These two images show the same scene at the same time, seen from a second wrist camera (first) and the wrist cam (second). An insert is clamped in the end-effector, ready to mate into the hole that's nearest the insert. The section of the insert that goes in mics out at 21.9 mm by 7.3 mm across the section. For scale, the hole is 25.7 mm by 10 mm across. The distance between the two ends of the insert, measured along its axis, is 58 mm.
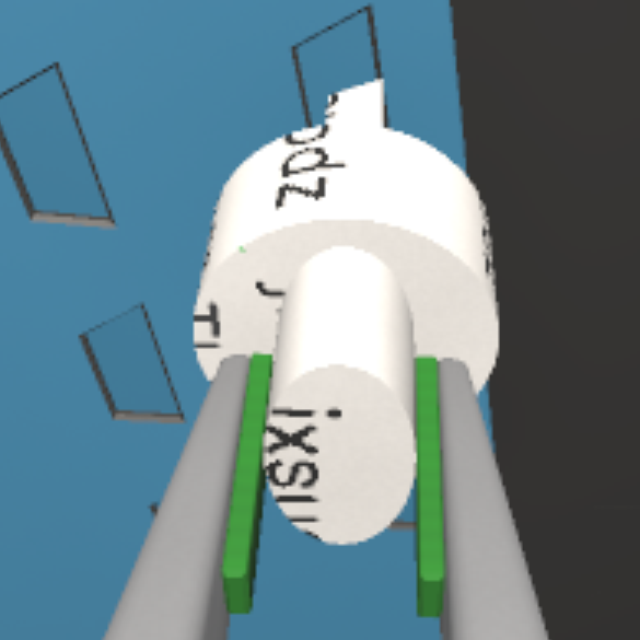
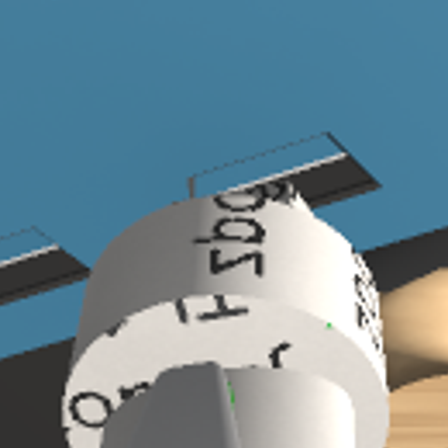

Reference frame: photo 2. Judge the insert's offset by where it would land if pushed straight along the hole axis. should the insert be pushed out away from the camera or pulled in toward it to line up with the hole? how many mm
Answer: pulled in toward the camera, 2.3 mm

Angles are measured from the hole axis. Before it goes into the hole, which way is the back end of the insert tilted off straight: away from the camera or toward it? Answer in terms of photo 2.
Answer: The back end is tilted 8° toward the camera.

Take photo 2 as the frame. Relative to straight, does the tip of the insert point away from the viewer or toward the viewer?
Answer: away

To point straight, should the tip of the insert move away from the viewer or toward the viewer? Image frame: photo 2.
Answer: toward

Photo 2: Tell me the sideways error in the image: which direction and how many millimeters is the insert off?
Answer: Left, 5.0 mm

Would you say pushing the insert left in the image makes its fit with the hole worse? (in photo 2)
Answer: Yes

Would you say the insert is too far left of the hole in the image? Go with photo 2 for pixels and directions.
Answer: Yes

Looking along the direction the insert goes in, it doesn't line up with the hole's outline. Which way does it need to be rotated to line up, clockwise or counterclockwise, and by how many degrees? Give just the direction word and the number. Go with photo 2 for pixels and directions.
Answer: counterclockwise 8

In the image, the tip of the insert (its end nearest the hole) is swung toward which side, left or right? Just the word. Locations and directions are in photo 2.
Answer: right

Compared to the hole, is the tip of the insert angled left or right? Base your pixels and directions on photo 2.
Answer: Right.
